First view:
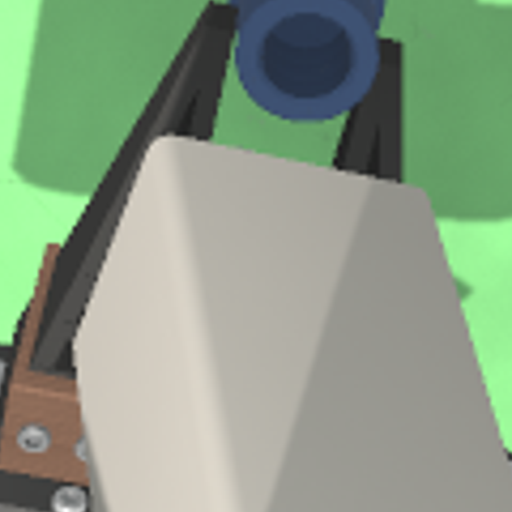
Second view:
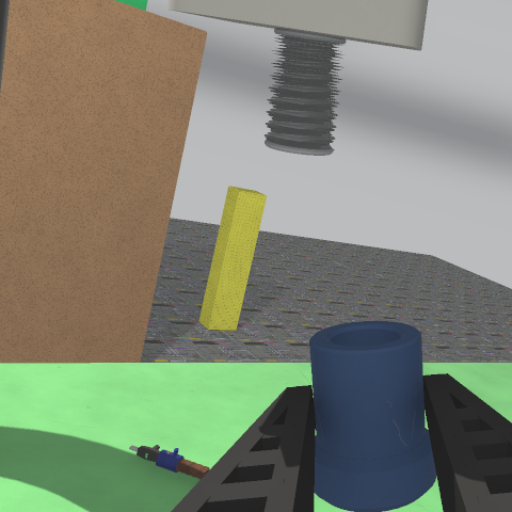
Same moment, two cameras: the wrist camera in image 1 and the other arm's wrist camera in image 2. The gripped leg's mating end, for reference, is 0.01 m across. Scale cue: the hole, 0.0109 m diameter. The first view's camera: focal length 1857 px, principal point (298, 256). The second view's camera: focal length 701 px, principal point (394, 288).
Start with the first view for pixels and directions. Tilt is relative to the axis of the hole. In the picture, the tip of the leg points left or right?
left
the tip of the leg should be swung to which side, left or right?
right
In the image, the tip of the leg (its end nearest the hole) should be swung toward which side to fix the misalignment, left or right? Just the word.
right
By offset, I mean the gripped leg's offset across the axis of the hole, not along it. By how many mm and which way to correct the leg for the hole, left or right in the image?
8 mm right
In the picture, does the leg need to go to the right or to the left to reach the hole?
It needs to go to the right.
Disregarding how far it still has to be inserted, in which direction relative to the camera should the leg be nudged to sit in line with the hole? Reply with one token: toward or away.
toward
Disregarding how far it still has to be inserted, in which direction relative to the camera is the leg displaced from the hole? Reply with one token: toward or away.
away
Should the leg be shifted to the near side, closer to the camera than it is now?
Yes
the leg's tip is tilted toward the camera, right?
yes
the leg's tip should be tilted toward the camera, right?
no
